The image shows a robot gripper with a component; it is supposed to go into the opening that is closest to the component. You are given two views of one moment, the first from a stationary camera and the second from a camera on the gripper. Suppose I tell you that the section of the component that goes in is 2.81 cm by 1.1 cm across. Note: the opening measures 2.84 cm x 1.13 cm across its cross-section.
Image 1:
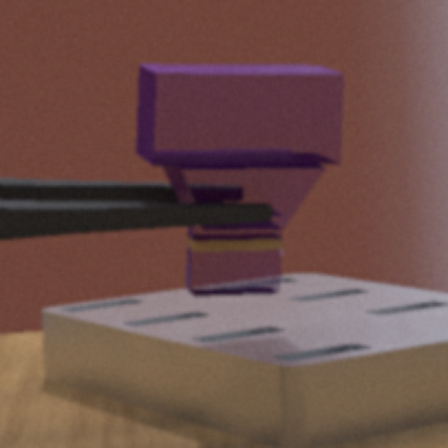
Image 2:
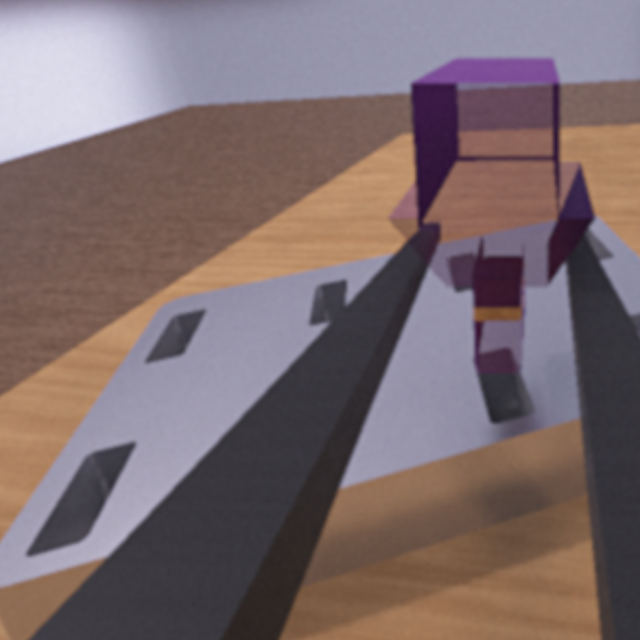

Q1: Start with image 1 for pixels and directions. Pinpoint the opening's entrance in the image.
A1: [238, 334]

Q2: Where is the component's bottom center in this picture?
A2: [232, 291]

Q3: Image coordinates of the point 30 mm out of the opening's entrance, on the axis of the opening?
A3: [234, 236]

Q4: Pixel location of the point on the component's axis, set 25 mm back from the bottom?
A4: [235, 210]

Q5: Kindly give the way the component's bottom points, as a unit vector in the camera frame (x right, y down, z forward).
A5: [-0.04, 1.00, 0.02]

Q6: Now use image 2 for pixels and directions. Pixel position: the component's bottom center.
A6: [501, 341]

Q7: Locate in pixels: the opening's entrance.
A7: [501, 381]

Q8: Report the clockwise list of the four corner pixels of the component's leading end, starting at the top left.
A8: [485, 314], [524, 314], [521, 373], [475, 373]

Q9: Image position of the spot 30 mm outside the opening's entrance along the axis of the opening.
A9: [487, 280]

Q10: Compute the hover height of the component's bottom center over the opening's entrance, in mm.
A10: 13

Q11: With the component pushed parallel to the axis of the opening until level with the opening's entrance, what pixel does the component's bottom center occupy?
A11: [507, 385]

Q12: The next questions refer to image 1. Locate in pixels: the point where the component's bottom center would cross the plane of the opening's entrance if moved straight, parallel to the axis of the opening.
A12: [234, 335]

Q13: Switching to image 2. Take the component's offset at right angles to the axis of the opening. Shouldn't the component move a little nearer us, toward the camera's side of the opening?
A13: No

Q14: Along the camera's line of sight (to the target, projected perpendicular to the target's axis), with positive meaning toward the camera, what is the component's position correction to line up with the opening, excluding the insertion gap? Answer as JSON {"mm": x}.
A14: {"mm": -2}

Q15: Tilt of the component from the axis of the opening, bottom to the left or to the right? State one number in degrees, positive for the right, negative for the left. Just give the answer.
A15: -6

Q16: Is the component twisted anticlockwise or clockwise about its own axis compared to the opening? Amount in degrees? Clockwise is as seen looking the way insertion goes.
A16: 15° clockwise

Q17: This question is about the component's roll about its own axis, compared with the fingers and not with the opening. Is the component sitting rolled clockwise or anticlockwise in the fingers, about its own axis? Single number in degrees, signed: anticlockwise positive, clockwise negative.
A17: 0

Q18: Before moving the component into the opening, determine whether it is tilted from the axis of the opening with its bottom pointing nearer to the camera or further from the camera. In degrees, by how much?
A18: 3° nearer

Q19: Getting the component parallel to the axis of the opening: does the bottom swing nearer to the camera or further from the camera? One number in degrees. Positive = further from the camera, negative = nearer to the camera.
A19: +3

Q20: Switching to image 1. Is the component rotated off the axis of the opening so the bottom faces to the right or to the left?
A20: Left

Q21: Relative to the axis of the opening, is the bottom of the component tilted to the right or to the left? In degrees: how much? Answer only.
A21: 5° left

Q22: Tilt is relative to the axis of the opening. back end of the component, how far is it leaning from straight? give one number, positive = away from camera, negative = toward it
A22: -5°

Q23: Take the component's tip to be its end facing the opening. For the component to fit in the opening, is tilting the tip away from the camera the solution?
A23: No
